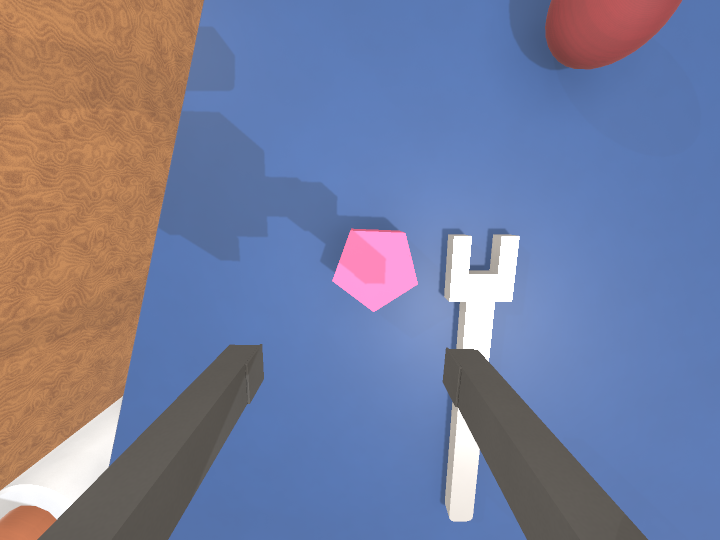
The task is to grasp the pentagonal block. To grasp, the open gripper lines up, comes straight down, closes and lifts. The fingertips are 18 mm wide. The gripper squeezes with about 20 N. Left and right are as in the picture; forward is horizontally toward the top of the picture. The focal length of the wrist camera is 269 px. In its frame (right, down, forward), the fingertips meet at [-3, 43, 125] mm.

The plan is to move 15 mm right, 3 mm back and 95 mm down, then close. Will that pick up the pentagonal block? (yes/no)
no
